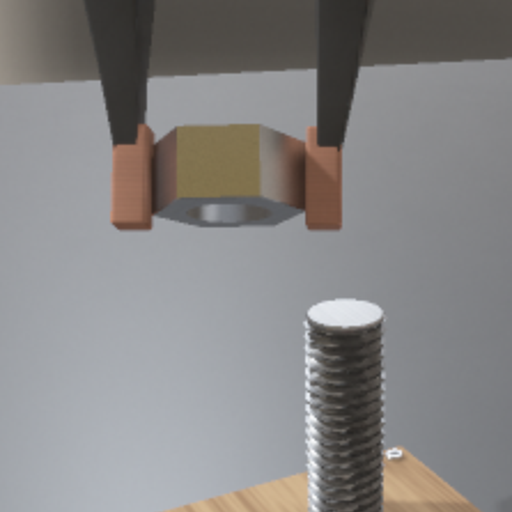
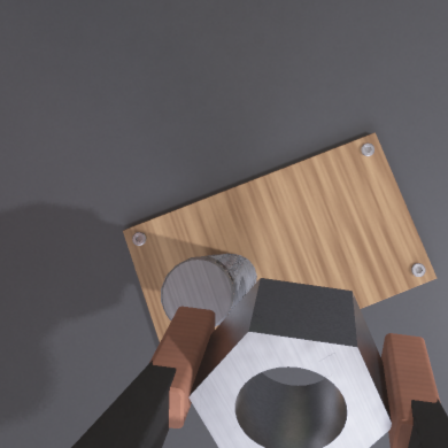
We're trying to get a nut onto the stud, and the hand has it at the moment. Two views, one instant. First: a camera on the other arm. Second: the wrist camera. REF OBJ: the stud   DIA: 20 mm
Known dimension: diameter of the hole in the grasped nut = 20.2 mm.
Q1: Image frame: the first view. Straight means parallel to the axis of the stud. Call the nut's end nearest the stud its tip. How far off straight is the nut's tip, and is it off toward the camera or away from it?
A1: 28°, toward the camera
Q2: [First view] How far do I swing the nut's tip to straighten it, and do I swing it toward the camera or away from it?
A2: 28°, away from the camera
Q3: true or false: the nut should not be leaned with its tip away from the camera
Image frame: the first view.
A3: false
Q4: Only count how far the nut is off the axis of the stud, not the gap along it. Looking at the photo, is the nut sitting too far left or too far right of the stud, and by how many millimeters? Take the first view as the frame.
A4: Too far left, 27 mm
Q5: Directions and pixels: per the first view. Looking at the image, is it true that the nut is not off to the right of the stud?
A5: Yes
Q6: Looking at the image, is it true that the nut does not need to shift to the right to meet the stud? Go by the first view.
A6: No
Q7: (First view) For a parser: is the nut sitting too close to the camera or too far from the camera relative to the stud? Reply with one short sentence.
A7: It is too far from the camera.
